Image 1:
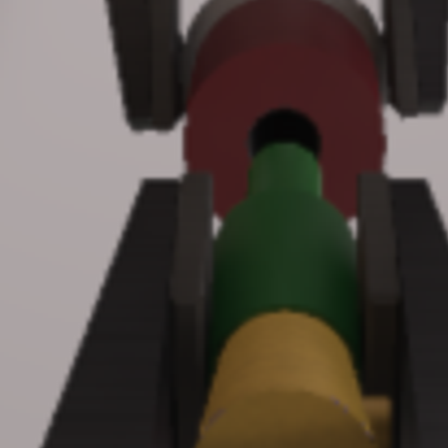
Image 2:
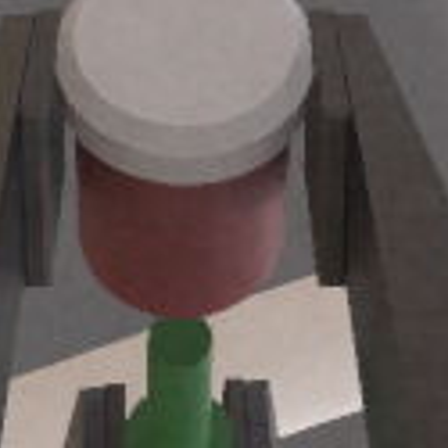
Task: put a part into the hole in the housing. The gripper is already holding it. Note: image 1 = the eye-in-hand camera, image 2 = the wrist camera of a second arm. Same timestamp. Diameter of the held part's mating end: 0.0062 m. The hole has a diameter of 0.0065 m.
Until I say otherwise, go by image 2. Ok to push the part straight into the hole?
Not yet. Move the part 2.1 mm away from the camera. Then push it straight in.
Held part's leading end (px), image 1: (284, 178)
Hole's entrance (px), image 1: (284, 144)
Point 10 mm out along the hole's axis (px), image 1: (284, 185)
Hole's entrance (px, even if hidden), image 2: (181, 221)
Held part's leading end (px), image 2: (180, 337)
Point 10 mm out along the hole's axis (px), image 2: (179, 290)
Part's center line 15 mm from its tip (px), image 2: (178, 430)
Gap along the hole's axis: 14.0 mm
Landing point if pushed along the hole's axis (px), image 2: (182, 242)
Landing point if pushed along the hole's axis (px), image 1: (284, 121)
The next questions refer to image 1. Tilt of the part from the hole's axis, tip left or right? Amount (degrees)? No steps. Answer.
0.0°
